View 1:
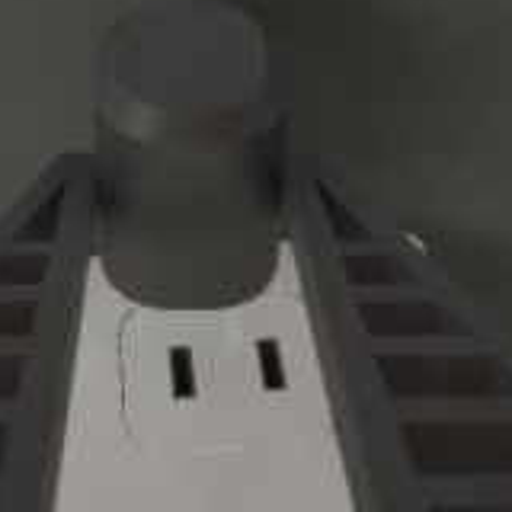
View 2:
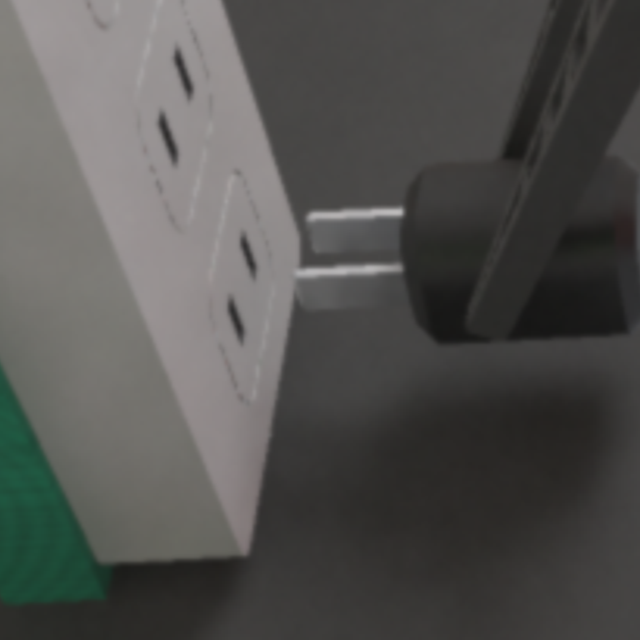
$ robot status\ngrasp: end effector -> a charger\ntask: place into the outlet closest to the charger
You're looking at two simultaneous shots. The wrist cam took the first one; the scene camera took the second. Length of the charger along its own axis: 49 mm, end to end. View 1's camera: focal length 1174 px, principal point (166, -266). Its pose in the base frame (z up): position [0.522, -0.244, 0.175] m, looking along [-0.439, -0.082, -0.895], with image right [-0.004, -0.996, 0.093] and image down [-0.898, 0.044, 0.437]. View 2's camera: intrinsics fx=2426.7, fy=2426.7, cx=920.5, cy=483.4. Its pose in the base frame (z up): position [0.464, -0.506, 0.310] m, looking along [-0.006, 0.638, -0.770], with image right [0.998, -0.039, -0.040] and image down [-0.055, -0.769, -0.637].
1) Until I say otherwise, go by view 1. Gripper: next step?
Turn the charger 5.3 degrees counterclockwise, as seen from its back end. Move the charger 5.6 mm right. Then push it straight in.
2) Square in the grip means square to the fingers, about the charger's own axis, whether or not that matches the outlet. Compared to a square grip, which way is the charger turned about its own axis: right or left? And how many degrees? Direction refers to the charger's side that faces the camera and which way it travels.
0.0 degrees
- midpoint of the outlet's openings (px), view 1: (226, 367)
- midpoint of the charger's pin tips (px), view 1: (187, 328)
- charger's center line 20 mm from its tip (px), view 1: (188, 225)
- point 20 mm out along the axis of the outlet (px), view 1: (229, 269)
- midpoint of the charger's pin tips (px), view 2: (304, 261)
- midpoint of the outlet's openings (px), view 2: (242, 287)
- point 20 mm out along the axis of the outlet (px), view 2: (383, 279)
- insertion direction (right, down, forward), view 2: [-1.00, 0.06, 0.01]
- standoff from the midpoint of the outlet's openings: 7.9 mm
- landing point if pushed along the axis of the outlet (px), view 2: (249, 264)
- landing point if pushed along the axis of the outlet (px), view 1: (187, 365)
